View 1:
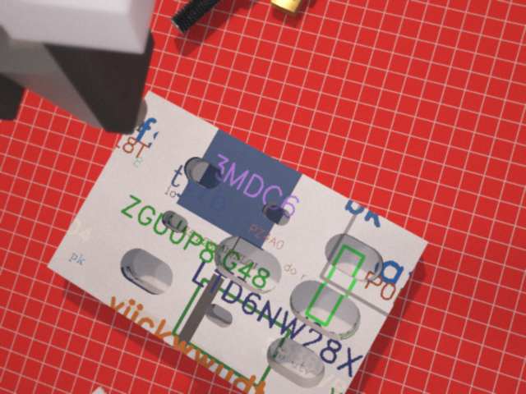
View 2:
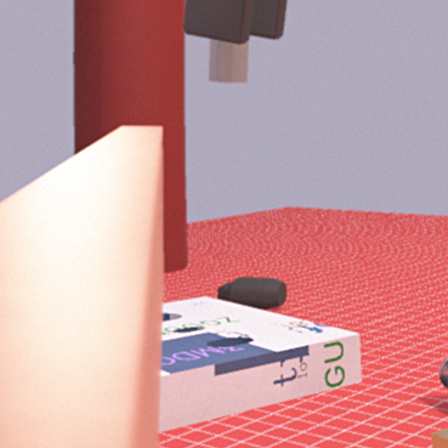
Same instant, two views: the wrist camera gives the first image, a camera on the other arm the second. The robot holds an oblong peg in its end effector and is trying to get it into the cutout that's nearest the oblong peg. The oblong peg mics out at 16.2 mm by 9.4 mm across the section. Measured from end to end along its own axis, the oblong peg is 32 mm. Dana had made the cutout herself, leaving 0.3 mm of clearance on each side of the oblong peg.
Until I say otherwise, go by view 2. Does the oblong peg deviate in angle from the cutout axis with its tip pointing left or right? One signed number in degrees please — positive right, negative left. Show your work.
Tip at (228, 82)
10 mm back along its center line: (229, 51)
If it were straight, that would be at (227, 51)
The difference has a component of 2.2 px right
At about 3.09 px/mm, that's 2.2 / 3.09 = 0.7 mm
Its back end leans asin(0.7 / 10) = 4° that way, so its tip points left
So: -4

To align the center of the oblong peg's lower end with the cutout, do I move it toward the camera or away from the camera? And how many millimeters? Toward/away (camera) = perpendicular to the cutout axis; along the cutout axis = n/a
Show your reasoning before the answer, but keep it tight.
View 2: tip at (228, 82), cutout at (230, 341)
View 1: tip at (114, 109), cutout at (202, 172)
Let g be the gap along the axis, d the offset away from view 2's camera, and s the offset to the right in view 2
s ≈ 2.3 mm
In view 2 it looks 80.3 mm out along the axis: 0.97 g + 0.23 d = 80.3
In view 1 it looks -1.9 mm across the axis (down is positive): 0.82 d - 0.58 s = -1.9
Solving: g = 82.9 mm, d = -0.7 mm
So: 0.7 mm away

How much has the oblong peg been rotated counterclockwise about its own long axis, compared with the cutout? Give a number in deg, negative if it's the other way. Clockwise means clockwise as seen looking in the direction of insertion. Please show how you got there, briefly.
Across its tip, its midline runs from (215, 82) to (240, 82)
Matched to the cutout, that would run from (219, 82) to (237, 82)
So it's rolled about 23° counterclockwise
So: 23

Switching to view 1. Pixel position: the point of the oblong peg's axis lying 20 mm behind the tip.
(65, 74)

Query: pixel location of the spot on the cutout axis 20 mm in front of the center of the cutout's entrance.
(189, 164)

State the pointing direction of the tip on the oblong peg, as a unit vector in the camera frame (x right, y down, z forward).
[0.16, 0.15, 0.98]

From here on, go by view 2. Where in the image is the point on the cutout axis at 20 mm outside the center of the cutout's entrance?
(228, 278)

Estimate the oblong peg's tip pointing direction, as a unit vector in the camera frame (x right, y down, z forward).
[-0.04, 1.00, -0.08]

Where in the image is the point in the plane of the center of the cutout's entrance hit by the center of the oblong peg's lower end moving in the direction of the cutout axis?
(237, 342)

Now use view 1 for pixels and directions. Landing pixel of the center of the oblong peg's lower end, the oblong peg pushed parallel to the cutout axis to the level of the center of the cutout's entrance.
(201, 166)

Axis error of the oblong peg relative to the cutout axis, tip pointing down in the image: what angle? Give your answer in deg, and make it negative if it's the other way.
3
